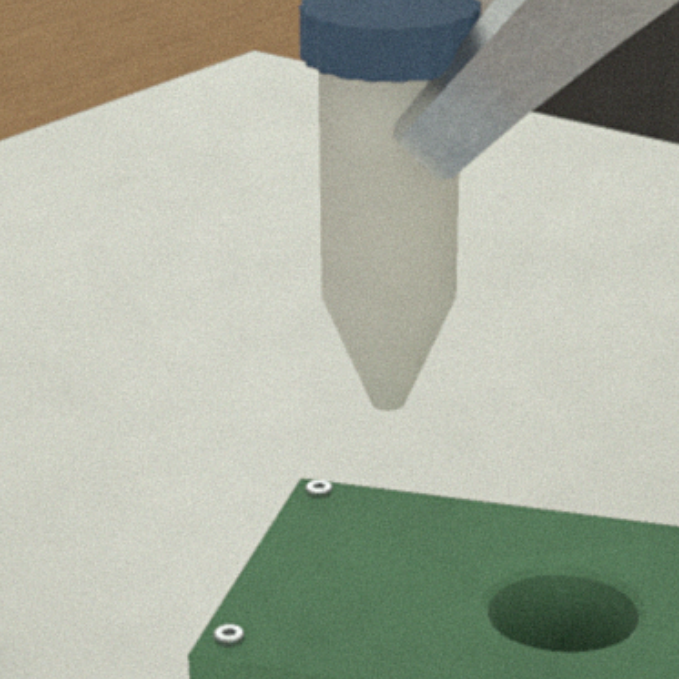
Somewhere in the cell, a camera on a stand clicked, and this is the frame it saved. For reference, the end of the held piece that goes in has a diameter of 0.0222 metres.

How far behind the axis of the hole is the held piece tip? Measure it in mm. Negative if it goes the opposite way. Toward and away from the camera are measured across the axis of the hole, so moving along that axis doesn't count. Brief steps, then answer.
Leading end at (388, 403), hole at (563, 607)
Gap along the axis ≈ 32.3 mm
Pushed straight in, it lands at (387, 567)
Its miss has a component of 34.4 px away from the viewer
Scale that way ≈ 2.94 px/mm
Offset = 34.4 / 2.94 = 11.7 mm
Final answer: 11.7

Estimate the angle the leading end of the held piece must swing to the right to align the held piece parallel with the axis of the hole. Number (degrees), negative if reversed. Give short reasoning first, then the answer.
Leading end at (388, 403)
50 mm back along its center line: (389, 114)
If it were straight, that would be at (389, 114)
The difference has a component of 0.0 px to the left
At about 6.38 px/mm, that's 0.0 / 6.38 = 0.0 mm
Its top leans asin(0.0 / 50) = 0° that way
Final answer: 0
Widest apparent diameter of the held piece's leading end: 32 px
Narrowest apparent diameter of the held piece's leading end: 14 px
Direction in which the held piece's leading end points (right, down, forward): [0.00, 0.85, 0.52]
